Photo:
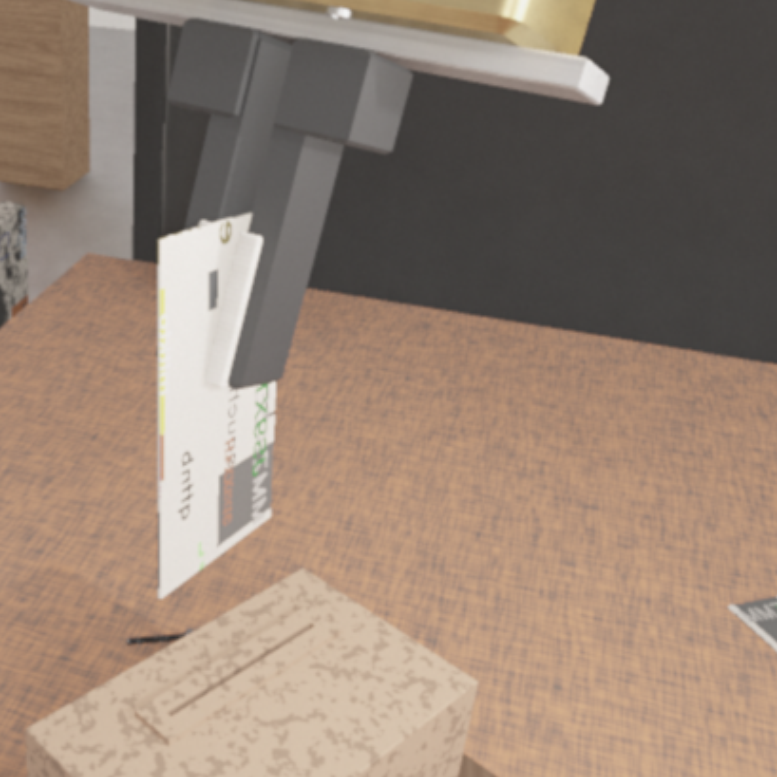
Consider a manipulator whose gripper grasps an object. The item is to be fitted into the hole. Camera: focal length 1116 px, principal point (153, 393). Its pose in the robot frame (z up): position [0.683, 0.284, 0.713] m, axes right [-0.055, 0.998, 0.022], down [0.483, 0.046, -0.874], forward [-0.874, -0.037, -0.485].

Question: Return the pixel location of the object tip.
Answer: (218, 555)

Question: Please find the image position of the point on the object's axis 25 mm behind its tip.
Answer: (220, 464)

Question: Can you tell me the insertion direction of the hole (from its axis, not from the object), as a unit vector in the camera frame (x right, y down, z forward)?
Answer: [-0.02, 0.87, 0.48]

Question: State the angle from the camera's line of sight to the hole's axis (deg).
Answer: 48

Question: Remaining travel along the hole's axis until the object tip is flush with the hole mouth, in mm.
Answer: 37 mm

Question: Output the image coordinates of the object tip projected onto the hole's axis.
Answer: (253, 558)

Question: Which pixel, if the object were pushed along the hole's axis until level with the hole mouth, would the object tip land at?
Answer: (211, 663)

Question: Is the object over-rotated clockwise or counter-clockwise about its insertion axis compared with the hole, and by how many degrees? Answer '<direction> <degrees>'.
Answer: counter-clockwise 15

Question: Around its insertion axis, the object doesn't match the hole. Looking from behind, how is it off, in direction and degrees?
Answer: Counter-clockwise by 15°

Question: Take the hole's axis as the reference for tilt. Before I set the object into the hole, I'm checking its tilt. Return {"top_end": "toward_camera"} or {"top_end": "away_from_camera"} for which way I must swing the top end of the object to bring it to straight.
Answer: {"top_end": "toward_camera"}

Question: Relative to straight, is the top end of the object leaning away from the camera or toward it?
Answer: It leans 9 degrees away from the camera.

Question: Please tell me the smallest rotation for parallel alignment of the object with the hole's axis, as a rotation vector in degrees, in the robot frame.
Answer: [-2, 10, 0]

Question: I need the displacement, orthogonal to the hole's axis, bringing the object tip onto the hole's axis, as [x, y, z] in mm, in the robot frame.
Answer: [0.5, 9.0, 0.0]

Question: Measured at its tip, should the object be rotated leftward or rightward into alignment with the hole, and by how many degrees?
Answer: Leftward, 2°

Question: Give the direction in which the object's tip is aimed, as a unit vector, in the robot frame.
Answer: [0.17, 0.03, -0.99]
